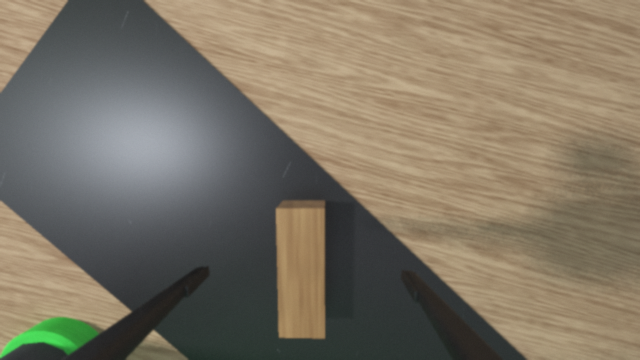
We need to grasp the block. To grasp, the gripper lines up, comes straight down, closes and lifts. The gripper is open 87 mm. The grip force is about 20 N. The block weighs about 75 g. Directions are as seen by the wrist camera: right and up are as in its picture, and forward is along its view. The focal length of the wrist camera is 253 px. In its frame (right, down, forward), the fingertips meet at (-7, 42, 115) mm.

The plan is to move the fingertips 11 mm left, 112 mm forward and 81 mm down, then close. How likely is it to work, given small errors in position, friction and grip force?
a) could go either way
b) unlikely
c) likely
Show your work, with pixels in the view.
Open fingertips: (251, 315) and (348, 318)
Their height above the table: 9 mm
Way in: clear.
The fingers overlap it by 22 mm from their tips.
Width at the pads: 37 mm
Once gripped, the pads press on it head-on.
Weight: about 75 g
Center of mass: (302, 266), 51 mm horizontally from the middle of where it's gripped
The pads can hold that.
Answer: c
